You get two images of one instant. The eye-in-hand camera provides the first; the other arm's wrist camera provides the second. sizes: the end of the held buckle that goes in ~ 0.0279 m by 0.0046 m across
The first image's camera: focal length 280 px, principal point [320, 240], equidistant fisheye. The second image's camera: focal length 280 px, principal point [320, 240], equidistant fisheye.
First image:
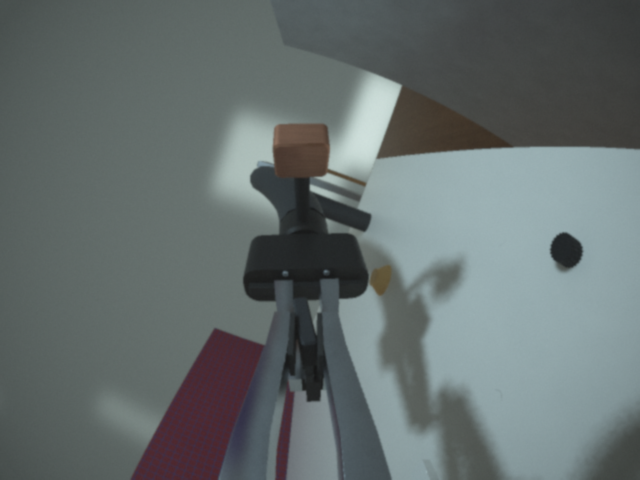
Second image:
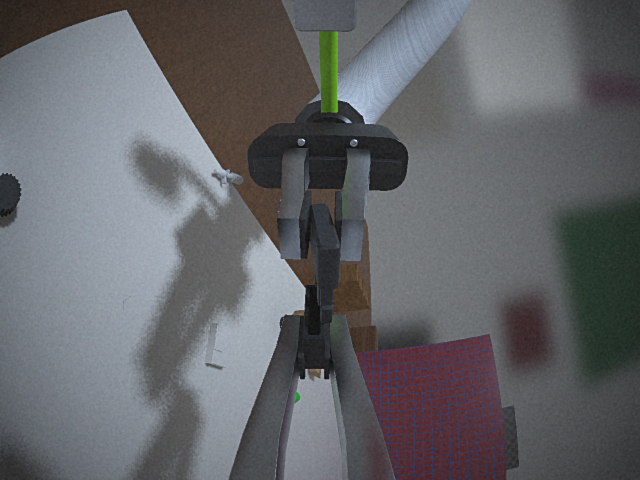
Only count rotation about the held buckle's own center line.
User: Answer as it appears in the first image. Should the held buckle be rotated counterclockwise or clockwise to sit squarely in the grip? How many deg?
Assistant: clockwise, 9.9°

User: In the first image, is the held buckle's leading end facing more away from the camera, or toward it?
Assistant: away
